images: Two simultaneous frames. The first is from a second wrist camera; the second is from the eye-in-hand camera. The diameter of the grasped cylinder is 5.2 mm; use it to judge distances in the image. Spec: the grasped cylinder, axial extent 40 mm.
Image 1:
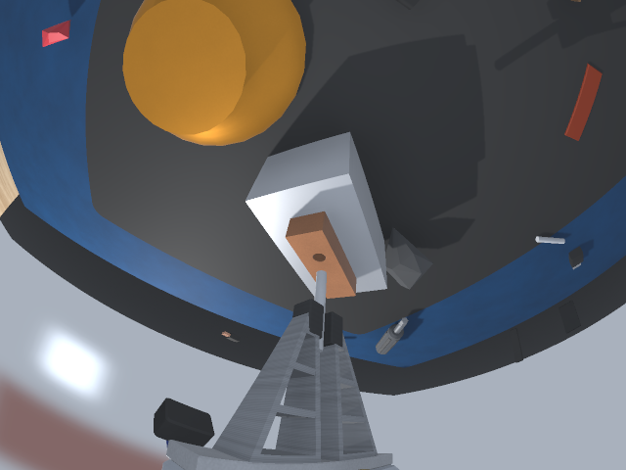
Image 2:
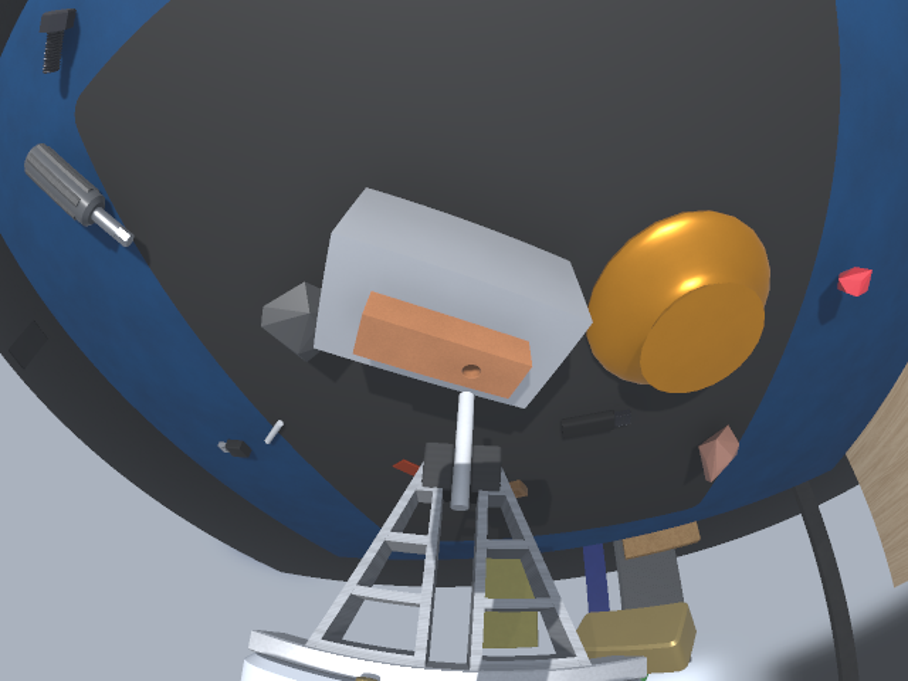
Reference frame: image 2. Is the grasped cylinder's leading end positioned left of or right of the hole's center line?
Left
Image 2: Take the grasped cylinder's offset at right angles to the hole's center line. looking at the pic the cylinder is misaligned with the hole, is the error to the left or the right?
to the left
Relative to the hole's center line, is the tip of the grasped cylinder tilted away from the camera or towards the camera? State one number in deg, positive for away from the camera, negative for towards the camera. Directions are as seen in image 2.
-4
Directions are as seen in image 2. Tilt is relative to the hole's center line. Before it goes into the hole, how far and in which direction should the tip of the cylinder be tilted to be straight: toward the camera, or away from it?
4° away from the camera
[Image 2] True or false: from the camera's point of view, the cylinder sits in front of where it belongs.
False
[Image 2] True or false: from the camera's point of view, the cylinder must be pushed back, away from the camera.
False
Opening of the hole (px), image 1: (319, 257)
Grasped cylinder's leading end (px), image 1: (321, 273)
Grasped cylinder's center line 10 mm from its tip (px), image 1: (320, 290)
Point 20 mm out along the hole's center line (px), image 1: (314, 290)
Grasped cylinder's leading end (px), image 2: (466, 396)
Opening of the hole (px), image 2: (471, 371)
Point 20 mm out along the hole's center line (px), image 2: (470, 416)
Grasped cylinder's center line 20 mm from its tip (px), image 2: (463, 447)
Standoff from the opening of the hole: 9.9 mm
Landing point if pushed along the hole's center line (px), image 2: (467, 374)
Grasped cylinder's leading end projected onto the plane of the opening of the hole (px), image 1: (323, 257)
